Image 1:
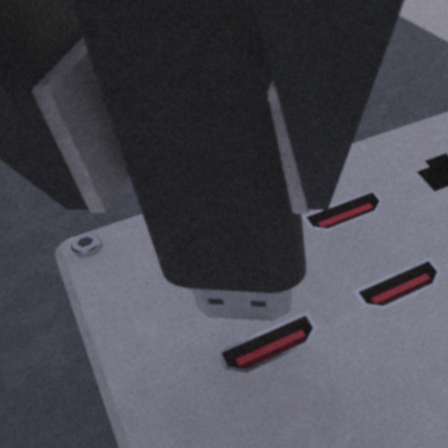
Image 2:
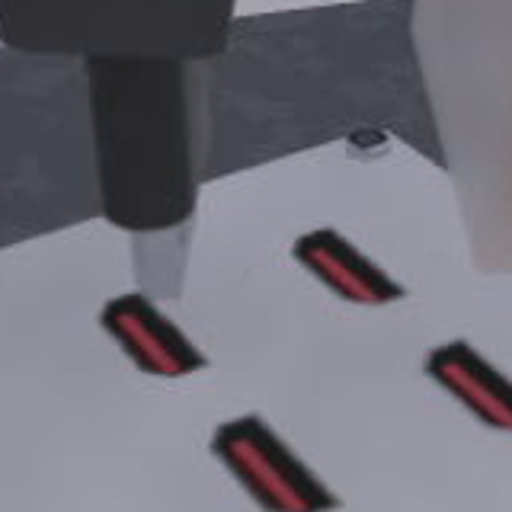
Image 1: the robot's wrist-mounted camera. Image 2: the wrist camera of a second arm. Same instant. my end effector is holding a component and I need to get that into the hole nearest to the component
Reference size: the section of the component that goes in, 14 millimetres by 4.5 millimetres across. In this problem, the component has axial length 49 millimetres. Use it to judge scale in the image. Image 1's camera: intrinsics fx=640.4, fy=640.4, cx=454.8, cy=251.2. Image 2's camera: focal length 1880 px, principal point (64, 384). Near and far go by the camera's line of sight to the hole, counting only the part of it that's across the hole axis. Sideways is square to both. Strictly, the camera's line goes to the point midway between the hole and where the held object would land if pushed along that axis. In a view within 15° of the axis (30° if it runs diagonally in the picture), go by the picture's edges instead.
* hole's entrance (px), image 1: (270, 344)
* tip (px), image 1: (244, 308)
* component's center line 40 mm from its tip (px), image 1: (196, 83)
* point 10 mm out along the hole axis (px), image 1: (260, 306)
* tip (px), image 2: (165, 257)
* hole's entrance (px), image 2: (146, 335)
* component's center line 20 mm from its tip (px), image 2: (147, 68)
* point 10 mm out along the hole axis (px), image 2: (136, 246)
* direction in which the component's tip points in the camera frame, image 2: [0.11, 0.79, 0.60]
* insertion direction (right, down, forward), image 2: [0.12, 0.81, 0.57]
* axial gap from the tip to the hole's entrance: 6.6 mm
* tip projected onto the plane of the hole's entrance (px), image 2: (171, 316)
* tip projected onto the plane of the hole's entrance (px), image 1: (251, 333)
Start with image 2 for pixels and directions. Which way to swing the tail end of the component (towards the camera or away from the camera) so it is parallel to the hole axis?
away
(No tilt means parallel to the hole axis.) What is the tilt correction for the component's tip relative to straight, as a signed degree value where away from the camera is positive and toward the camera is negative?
-2°
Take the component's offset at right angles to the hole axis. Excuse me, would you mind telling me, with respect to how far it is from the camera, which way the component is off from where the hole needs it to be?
Too far from the camera
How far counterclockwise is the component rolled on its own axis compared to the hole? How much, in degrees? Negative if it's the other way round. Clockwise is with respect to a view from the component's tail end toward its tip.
-33
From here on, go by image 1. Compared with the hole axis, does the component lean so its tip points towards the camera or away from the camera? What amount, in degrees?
0°
